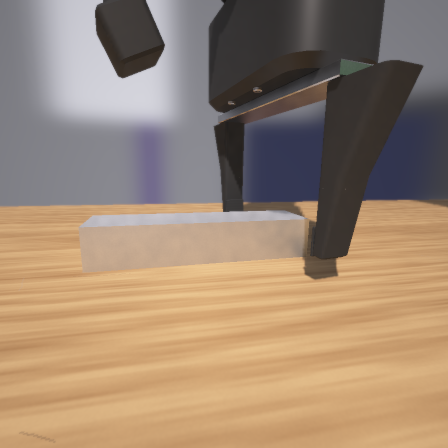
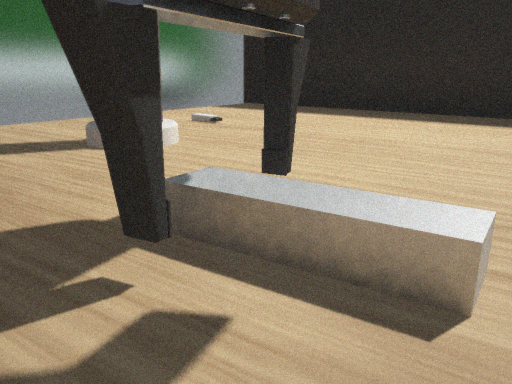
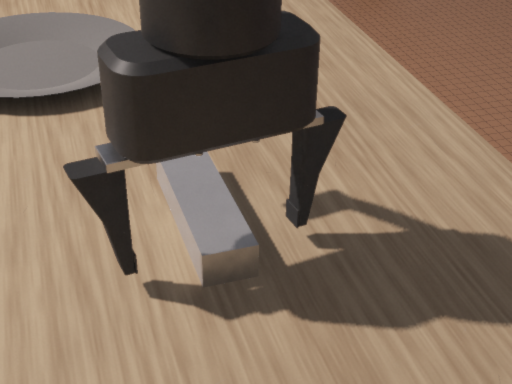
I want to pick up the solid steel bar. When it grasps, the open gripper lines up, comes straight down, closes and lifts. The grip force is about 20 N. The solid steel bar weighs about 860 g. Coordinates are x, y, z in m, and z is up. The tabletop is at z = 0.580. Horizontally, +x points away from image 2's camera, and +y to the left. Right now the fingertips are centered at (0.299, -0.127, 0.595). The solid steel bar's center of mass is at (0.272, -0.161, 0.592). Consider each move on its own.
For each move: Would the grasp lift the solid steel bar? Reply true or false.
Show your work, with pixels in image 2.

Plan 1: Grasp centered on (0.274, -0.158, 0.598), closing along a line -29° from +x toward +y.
Open fingertips: (230, 252) and (340, 180)
Their height above the table: 0.018 m
Way in: clear.
The fingers overlap it by 0.006 m from their tips.
Width at the pads: 0.036 m
Once gripped, the pads press on it about 5° from head-on.
Weight: about 860 g
Center of mass: (308, 222), 0.004 m horizontally from the middle of where it's gripped
The pads can hold that.
Answer: true

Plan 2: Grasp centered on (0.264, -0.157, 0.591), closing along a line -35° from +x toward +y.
Open fingertips: (210, 282) and (354, 200)
Their height above the table: 0.011 m
Way in: clear.
The fingers overlap it by 0.013 m from their tips.
Width at the pads: 0.035 m
Once gripped, the pads press on it head-on.
Weight: about 860 g
Center of mass: (308, 222), 0.001 m horizontally from the middle of where it's gripped
The pads can hold that.
Answer: true

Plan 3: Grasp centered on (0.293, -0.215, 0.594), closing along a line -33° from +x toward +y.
Open fingertips: (386, 241) and (445, 181)
Their height above the table: 0.014 m
Way in: a finger hits the solid steel bar at (410, 218).
Answer: false

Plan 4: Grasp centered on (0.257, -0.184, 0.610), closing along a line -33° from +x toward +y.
Open fingertips: (313, 233) and (414, 164)
Their height above the table: 0.030 m
Way in: clear.
Between the pads: nothing. They close 0.006 m short of it.
Answer: false

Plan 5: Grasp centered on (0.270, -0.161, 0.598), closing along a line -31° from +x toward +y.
Open fingertips: (235, 256) and (351, 182)
Their height above the table: 0.018 m
Way in: clear.
The fingers overlap it by 0.006 m from their tips.
Width at the pads: 0.036 m
Once gripped, the pads press on it head-on.
Weight: about 860 g
Center of mass: (308, 222), 0.001 m horizontally from the middle of where it's gripped
The pads can hold that.
Answer: true
